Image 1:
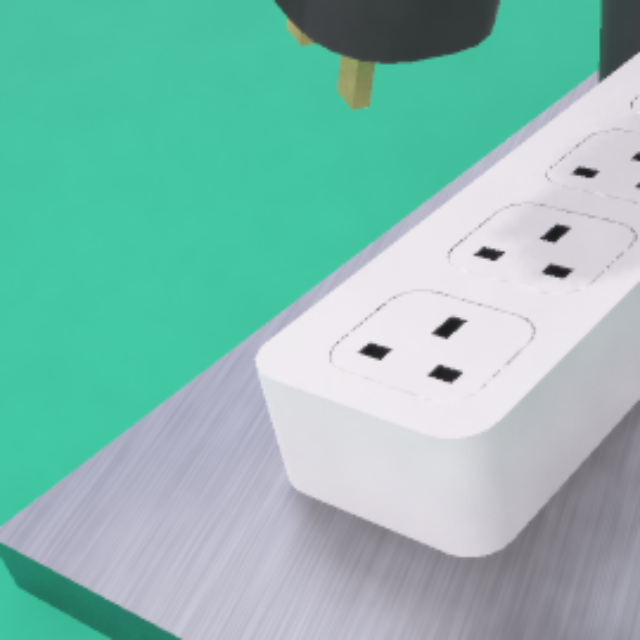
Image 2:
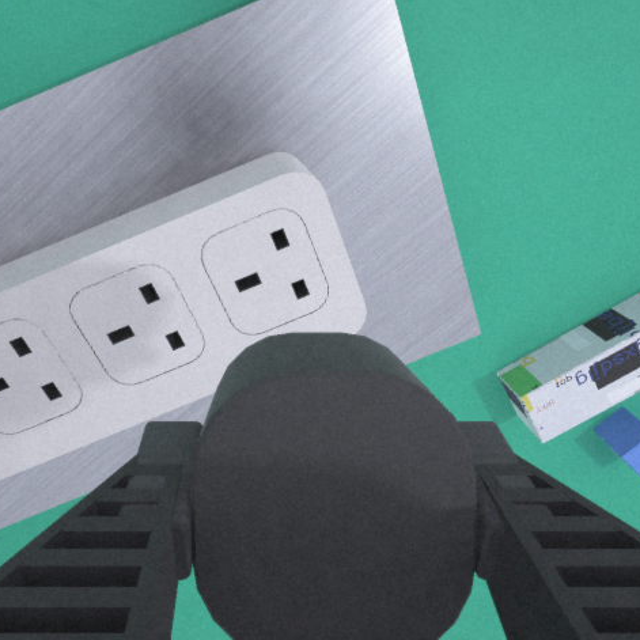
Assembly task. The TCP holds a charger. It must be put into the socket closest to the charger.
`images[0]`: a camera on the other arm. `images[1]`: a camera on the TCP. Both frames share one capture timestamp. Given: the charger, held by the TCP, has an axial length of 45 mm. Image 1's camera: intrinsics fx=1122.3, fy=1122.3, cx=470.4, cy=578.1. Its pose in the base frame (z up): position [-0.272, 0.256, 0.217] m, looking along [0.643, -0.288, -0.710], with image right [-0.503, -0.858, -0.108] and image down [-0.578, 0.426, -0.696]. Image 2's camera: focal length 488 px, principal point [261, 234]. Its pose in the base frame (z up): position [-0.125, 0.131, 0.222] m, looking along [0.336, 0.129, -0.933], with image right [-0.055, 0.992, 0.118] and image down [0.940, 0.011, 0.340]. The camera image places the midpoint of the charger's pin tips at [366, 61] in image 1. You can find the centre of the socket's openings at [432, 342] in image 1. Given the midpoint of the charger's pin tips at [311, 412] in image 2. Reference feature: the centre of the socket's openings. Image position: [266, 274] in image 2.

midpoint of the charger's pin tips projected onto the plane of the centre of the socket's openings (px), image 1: [413, 336]

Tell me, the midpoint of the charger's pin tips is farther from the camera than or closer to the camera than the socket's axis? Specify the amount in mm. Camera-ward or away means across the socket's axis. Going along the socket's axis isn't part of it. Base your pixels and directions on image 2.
farther, 6.1 mm

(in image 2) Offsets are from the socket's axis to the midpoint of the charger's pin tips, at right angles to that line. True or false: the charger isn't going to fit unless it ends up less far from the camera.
True

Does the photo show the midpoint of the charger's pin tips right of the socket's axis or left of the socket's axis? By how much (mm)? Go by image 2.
right, 0.5 mm
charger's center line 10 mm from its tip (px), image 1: [372, 16]
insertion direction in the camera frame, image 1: [0.11, 0.70, 0.71]
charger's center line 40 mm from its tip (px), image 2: [329, 504]
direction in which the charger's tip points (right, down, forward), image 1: [-0.20, 0.53, 0.82]

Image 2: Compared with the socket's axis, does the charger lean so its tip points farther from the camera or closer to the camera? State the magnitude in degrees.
farther, 21°

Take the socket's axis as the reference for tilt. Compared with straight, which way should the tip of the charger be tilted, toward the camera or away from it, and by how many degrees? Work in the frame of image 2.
Toward the camera, 21°
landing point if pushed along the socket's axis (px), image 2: [272, 288]
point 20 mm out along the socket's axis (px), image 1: [420, 271]

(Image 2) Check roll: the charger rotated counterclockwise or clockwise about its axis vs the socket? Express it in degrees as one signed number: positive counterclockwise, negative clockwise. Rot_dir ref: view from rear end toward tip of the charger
-22

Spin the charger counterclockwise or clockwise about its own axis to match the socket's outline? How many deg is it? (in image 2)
counterclockwise, 22°

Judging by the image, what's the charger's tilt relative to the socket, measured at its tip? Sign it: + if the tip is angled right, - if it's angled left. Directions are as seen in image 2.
3°

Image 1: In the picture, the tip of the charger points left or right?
left
